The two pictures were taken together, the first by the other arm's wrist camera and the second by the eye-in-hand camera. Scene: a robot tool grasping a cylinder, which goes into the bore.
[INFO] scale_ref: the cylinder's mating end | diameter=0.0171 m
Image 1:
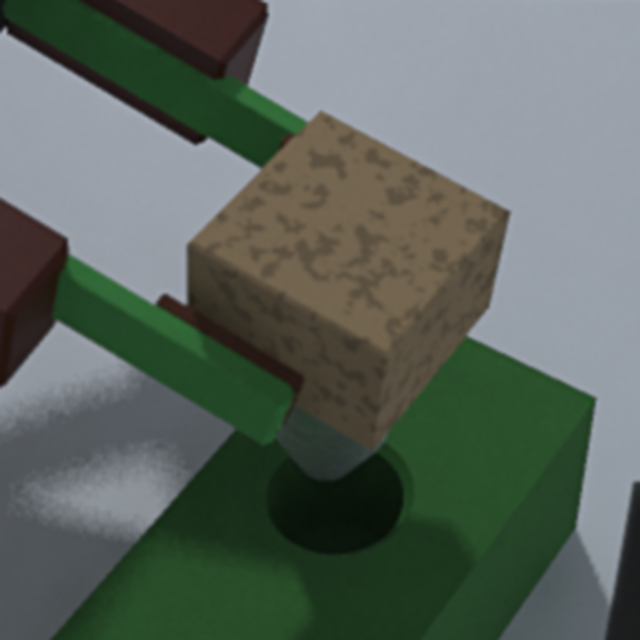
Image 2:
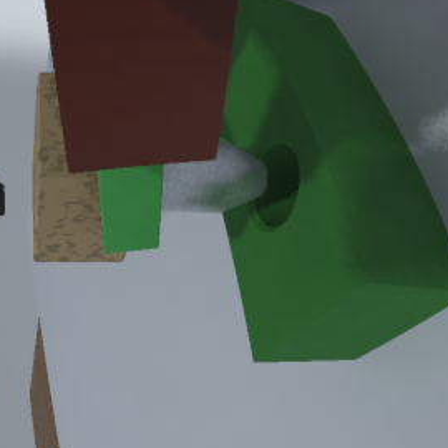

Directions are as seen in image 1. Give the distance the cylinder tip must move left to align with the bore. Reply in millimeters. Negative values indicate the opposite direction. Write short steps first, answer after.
Tip at (325, 456), bore at (334, 491)
Gap along the axis ≈ 5.2 mm
Pushed straight in, it lands at (326, 477)
Its miss has a component of 8.0 px left
Scale that way ≈ 6.74 px/mm
Offset = 8.0 / 6.74 = 1.2 mm
=> -1.2
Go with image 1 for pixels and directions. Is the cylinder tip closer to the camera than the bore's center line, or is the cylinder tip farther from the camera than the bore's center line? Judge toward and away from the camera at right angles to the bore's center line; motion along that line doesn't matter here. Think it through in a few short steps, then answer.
Image 1: tip at (325, 456), bore at (334, 491)
Image 2: tip at (259, 179), bore at (270, 184)
Let g be the gap along the axis, d the offset away from image 1's camera, and s the offset to the right in image 1
s ≈ -1.2 mm
In image 1 it looks 5.1 mm out along the axis: 0.58 g + 0.81 d = 5.1
In image 2 it looks 2.9 mm out along the axis: 0.84 g - 0.53 d + 0.11 s = 2.9
Solving: g = 5.2 mm, d = 2.6 mm
=> farther
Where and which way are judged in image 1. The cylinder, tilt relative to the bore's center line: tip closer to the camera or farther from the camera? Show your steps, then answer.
If it were straight, the cylinder would be seen about 37° from end-on
It's seen about 34° from end-on
Its tail end leans 37 - 34 = 3° closer to the camera, so its tip points farther from the camera
=> farther
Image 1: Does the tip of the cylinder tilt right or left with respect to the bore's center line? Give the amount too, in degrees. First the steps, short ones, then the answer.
Tip at (325, 456)
50 mm back along its center line: (351, 231)
If it were straight, that would be at (315, 215)
The difference has a component of 35.3 px right
At about 8.1 px/mm, that's 35.3 / 8.1 = 4.4 mm
Its tail end leans asin(4.4 / 50) = 5° that way, so its tip points left
=> left, 5°
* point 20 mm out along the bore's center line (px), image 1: (331, 407)
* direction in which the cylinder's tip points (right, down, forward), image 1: [-0.09, 0.58, 0.81]
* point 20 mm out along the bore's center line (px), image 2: (197, 172)
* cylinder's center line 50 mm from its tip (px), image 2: (40, 168)
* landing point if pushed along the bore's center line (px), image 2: (277, 182)
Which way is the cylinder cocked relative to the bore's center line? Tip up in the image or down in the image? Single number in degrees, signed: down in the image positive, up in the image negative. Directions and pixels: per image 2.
-4
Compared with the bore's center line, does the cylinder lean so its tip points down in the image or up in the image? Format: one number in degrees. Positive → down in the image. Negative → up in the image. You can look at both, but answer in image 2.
-4
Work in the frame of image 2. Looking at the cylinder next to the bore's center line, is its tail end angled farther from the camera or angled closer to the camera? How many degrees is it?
farther, 4°
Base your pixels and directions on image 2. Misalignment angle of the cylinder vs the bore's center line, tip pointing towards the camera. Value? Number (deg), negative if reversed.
4
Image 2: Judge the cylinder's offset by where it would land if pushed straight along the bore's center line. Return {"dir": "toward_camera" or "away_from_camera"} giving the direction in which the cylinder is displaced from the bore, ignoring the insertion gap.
{"dir": "toward_camera"}
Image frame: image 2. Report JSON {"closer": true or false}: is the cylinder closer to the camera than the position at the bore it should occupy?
{"closer": true}
